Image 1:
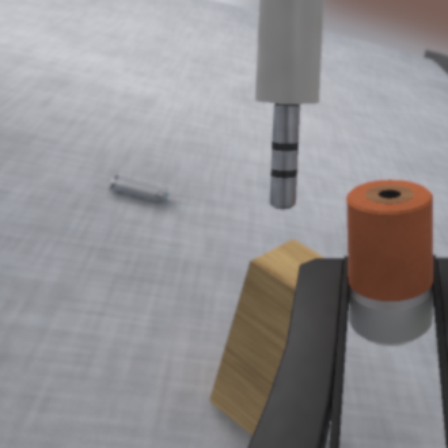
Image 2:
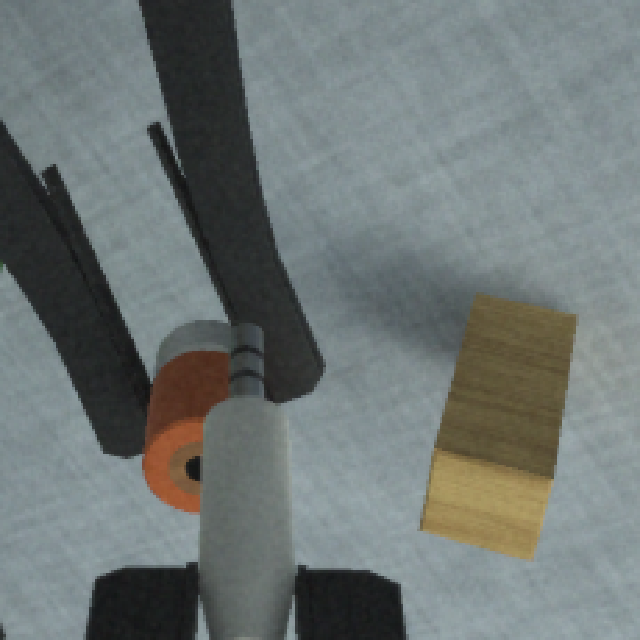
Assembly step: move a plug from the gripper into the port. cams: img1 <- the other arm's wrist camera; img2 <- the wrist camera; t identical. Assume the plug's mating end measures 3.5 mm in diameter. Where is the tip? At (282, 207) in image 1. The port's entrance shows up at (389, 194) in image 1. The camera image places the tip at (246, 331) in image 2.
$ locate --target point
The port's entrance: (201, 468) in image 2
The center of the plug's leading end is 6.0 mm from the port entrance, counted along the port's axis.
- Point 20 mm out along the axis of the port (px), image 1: (388, 74)
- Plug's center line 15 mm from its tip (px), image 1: (287, 93)
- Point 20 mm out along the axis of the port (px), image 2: (193, 588)
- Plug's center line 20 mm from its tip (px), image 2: (246, 474)
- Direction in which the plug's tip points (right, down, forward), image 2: [0.01, -0.57, 0.82]
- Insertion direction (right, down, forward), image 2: [0.02, -0.42, 0.91]
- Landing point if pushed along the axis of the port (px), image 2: (246, 302)
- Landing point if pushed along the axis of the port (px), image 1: (284, 249)
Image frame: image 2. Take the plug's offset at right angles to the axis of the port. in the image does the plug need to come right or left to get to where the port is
left
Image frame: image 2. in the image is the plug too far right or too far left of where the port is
too far right
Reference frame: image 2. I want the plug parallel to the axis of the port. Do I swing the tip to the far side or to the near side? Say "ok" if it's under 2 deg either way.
Far side
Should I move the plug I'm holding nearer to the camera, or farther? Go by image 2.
I should move it farther.
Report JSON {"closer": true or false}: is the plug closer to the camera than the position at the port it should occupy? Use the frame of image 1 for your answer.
{"closer": true}
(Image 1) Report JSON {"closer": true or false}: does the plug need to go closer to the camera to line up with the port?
{"closer": false}
